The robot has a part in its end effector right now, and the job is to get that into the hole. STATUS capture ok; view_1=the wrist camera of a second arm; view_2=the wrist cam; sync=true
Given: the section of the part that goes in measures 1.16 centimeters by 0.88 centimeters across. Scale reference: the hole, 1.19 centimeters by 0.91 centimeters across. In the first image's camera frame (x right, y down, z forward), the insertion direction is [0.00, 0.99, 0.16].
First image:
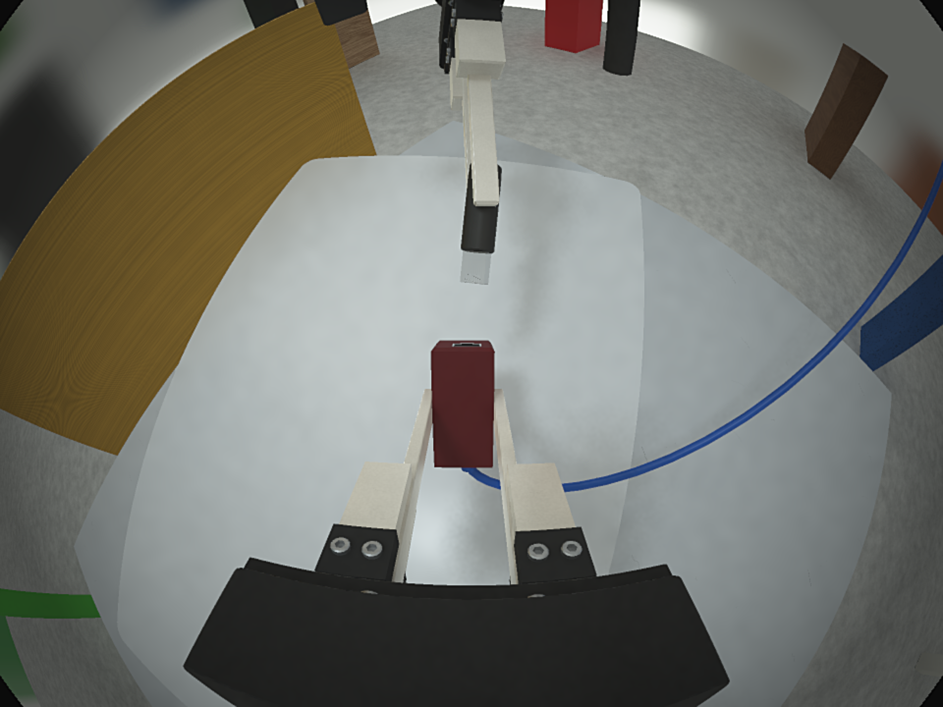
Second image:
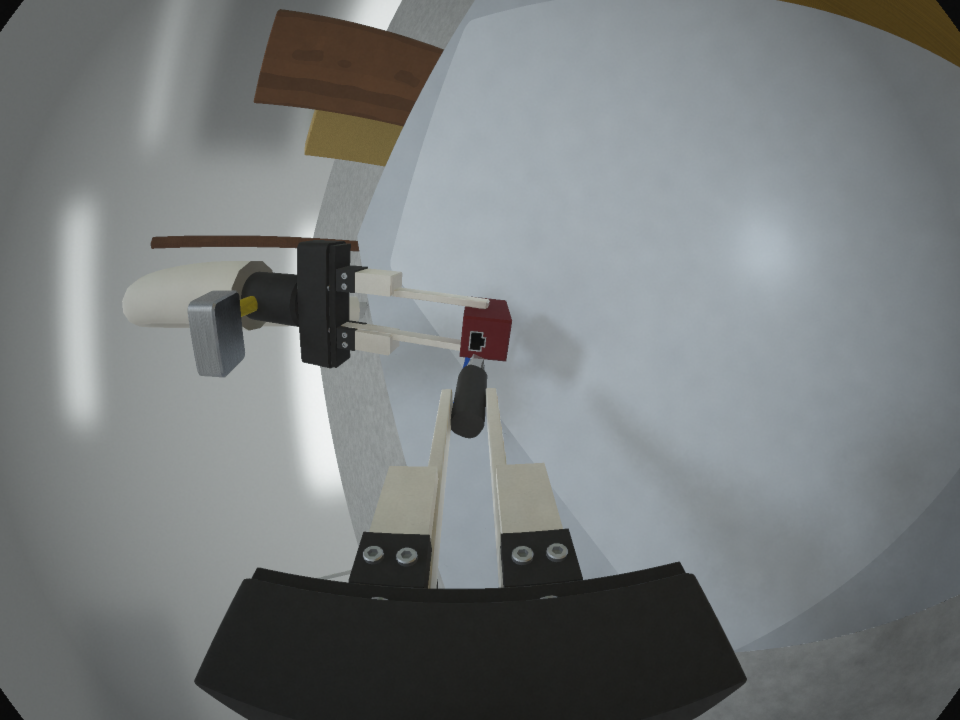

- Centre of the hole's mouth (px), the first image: [466, 345]
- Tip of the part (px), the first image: [474, 283]
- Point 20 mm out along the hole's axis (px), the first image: [466, 302]
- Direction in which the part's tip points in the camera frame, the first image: [-0.10, 0.98, 0.19]
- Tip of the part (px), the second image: [474, 363]
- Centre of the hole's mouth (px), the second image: [475, 341]
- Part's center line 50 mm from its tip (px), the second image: [468, 415]
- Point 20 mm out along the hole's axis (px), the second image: [475, 352]
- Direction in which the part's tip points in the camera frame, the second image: [0.04, -0.47, 0.88]
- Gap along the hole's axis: 29 mm
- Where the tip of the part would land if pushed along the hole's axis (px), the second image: [475, 346]
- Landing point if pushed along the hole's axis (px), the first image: [474, 345]

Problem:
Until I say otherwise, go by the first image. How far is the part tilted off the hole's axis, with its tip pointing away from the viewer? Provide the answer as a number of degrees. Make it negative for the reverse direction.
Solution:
2

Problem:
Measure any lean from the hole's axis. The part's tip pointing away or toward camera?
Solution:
away

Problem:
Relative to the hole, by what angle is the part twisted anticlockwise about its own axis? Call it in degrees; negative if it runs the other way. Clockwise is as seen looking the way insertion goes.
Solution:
-22

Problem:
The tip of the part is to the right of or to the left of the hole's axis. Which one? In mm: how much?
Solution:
Right, 3 mm

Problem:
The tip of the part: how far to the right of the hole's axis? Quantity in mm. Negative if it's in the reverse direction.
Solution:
3

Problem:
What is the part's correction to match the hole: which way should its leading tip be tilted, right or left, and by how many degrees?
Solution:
Right, 6 degrees

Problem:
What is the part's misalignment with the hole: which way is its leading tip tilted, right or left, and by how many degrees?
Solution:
Left, 6 degrees

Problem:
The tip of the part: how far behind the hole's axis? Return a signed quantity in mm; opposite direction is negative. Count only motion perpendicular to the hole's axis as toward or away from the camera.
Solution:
0

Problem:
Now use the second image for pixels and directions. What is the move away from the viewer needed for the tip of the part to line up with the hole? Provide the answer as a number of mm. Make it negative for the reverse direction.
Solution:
-3
